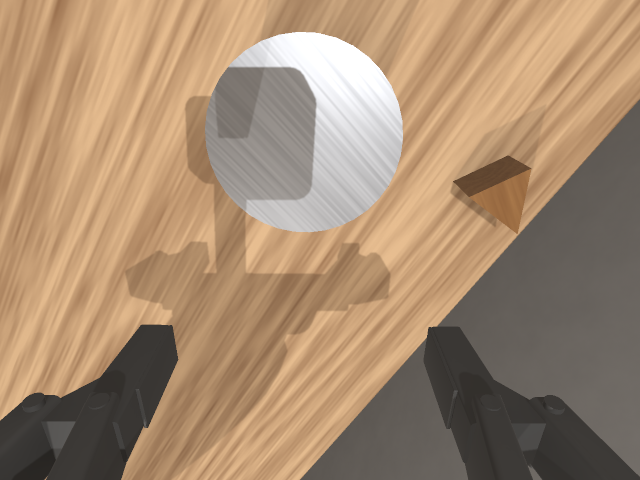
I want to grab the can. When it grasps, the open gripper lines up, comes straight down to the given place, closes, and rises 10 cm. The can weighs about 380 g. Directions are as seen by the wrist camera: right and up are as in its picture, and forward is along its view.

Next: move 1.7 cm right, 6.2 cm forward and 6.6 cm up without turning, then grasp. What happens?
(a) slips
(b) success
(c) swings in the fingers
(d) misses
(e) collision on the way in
e

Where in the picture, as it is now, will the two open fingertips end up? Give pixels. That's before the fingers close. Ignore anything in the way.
(258, 166) and (427, 168)

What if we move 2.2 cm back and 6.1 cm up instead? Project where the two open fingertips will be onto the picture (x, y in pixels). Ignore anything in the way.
(145, 131) and (447, 134)

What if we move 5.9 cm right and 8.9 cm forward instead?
(345, 300) and (493, 301)

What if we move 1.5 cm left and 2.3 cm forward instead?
(156, 327) and (368, 328)

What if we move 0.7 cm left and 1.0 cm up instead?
(154, 311) and (404, 313)
